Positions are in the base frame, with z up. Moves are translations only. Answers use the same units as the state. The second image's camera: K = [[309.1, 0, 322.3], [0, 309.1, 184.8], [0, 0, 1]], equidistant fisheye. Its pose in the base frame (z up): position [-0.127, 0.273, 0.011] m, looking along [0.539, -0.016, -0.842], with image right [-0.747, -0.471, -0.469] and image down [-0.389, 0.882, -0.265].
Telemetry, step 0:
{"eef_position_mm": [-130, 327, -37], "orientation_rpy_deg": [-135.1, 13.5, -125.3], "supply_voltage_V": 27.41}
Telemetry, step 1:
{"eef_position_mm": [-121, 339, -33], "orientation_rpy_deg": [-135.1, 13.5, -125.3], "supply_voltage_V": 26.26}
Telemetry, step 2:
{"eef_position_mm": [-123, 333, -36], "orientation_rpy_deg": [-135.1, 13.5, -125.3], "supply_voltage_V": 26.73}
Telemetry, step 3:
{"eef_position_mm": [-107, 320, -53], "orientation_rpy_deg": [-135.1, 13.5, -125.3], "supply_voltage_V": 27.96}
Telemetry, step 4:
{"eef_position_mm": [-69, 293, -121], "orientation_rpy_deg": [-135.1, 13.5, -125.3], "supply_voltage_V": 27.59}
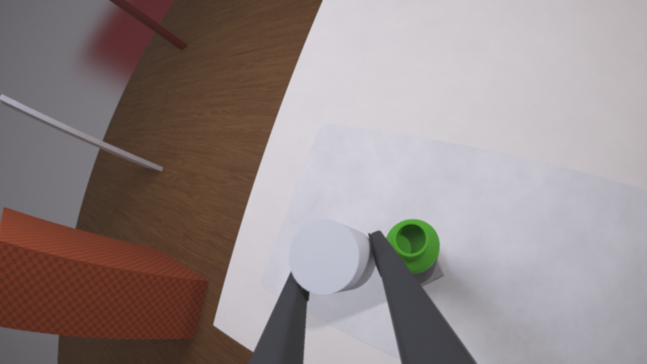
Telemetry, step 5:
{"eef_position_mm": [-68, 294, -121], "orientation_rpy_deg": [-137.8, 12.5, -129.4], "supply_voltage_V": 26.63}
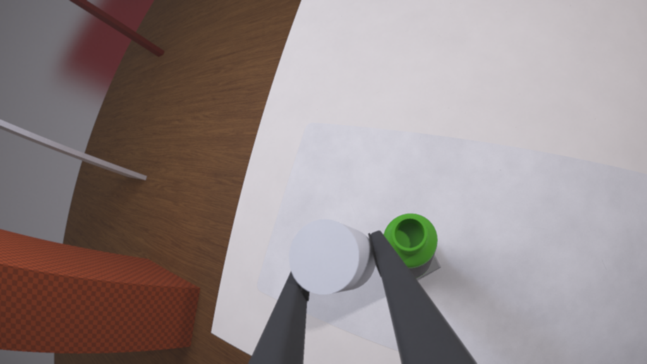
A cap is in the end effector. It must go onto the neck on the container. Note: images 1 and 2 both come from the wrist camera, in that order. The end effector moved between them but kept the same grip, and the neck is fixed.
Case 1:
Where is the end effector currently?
[-68, 294, -121]
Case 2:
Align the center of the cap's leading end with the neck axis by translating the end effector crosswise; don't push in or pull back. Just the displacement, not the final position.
[-13, -34, -8]
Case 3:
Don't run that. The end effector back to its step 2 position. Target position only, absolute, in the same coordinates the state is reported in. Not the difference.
[-123, 333, -36]
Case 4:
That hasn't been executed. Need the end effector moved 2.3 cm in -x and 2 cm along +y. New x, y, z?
[-91, 314, -121]
